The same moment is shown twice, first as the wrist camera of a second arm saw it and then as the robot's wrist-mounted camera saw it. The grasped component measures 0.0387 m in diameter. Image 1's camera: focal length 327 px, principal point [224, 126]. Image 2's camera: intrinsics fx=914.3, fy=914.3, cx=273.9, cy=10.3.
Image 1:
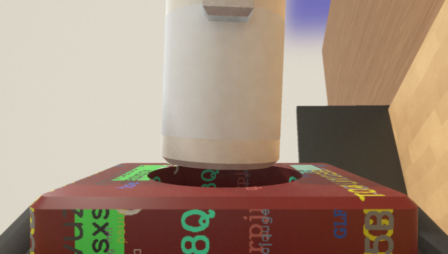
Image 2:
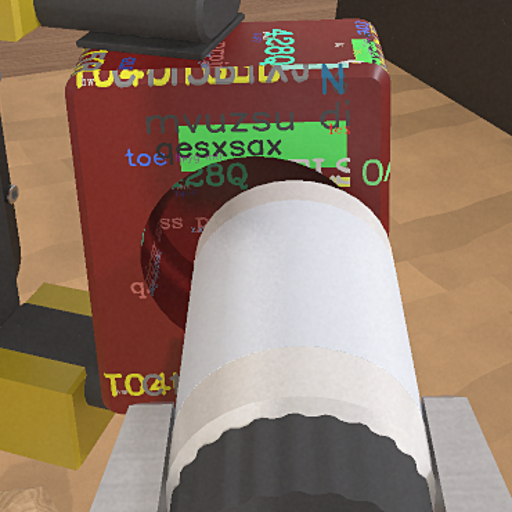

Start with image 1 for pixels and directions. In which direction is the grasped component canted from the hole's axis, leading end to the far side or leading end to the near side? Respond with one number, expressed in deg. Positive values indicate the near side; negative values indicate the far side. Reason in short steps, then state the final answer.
If it were straight, the grasped component would be seen about 83° from end-on
It's seen about 83° from end-on
Its rear end leans 83 - 83 = 0°
So: 0
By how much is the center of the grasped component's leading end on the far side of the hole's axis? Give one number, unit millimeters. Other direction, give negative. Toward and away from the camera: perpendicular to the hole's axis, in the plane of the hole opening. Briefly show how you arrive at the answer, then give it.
Image 1: leading end at [219, 161], hole at [224, 172]
Image 2: leading end at [293, 258], hole at [256, 258]
Let g be the gap along the axis, d the offset away from image 1's camera, and s the offset to the right in image 1
s ≈ -1.6 mm
In image 1 it looks 3.5 mm out along the axis: 0.99 g + 0.15 d = 3.5
In image 2 it looks 7.3 mm across the axis (right is positive): 1.0 d + 0.06 s = 7.3
Solving: g = 2.4 mm, d = 7.4 mm
So: 7.4
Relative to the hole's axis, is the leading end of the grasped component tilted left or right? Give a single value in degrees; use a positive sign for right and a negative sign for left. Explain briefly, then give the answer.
Leading end at [219, 161]
30 mm back along its center line: [223, 71]
If it were straight, that would be at [219, 71]
The difference has a component of 3.5 px right
At about 3.03 px/mm, that's 3.5 / 3.03 = 1.2 mm
Its rear end leans asin(1.2 / 30) = 2° that way, so its leading end points left
So: -2
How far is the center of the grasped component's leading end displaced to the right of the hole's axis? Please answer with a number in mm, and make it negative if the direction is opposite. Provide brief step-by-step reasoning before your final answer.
Leading end at [219, 161], hole at [224, 172]
Gap along the axis ≈ 2.4 mm
Pushed straight in, it lands at [219, 169]
Its miss has a component of 4.9 px left
Scale that way ≈ 3.13 px/mm
Offset = 4.9 / 3.13 = 1.6 mm
So: -1.6
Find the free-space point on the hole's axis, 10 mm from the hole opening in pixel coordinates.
[224, 140]
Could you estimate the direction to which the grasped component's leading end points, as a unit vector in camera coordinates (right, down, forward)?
[-0.04, 1.00, 0.02]
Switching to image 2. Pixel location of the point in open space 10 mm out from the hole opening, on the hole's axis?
[255, 290]
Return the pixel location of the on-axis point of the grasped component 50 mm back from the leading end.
[299, 471]
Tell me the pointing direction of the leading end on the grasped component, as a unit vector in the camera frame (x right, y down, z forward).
[0.00, -0.38, 0.92]
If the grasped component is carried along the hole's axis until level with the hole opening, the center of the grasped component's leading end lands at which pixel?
[293, 250]
